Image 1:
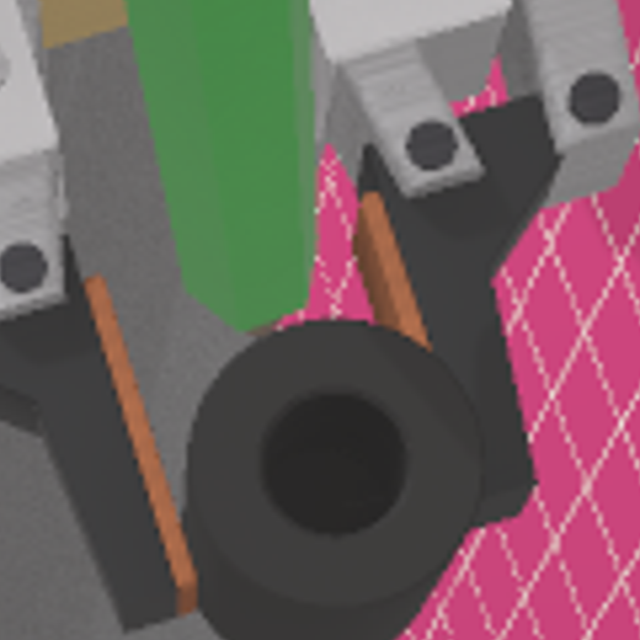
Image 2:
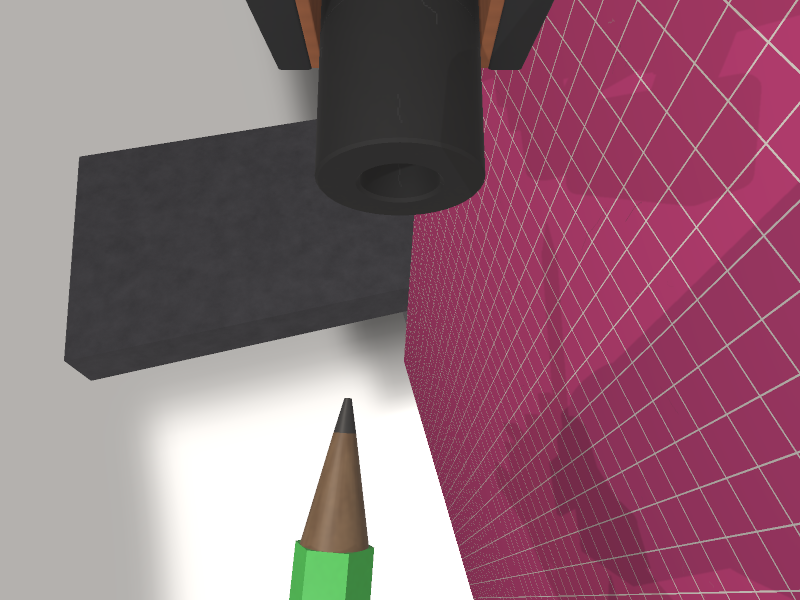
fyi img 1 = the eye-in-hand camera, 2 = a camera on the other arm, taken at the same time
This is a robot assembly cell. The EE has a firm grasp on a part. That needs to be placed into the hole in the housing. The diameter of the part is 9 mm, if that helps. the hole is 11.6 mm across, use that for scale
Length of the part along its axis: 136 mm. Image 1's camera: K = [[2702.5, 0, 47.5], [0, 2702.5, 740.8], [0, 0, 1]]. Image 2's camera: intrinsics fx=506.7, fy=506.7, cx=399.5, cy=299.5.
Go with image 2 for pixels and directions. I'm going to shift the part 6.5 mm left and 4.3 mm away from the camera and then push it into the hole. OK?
Not yet. That move goes the wrong way. Swing the part's tail end 4.0° right, pivoting on its leading end. Shift the part 6.5 mm right and 4.3 mm away from the camera. Then slide it straight in.
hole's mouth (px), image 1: (336, 462)
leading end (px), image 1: (260, 333)
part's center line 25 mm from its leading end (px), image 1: (246, 221)
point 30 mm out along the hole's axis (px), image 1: (366, 369)
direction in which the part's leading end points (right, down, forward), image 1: [0.11, 0.12, 0.99]
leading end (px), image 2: (348, 398)
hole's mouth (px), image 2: (400, 184)
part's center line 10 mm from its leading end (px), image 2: (340, 485)
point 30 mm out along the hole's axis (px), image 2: (400, 399)
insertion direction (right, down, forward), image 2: [0.00, -0.98, 0.22]
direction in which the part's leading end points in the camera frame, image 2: [0.07, -0.97, 0.24]
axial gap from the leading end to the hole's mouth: 29.9 mm
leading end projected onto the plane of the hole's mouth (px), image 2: (353, 169)
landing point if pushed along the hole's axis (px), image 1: (244, 431)
